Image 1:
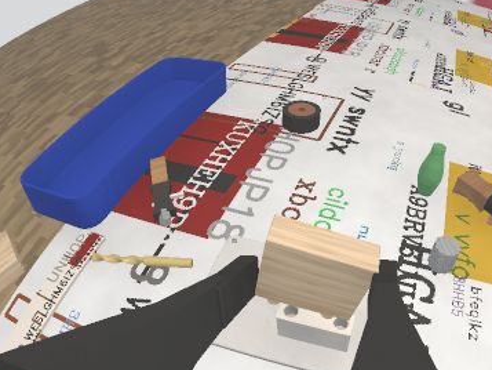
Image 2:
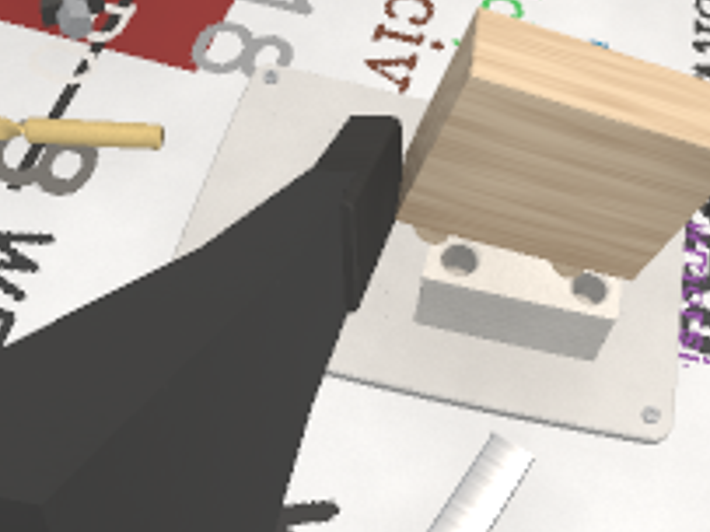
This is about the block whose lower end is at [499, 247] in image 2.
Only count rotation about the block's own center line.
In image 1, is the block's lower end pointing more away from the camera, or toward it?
Away
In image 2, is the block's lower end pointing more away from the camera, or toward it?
Away
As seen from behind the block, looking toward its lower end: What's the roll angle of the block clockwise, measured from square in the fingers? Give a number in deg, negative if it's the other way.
0
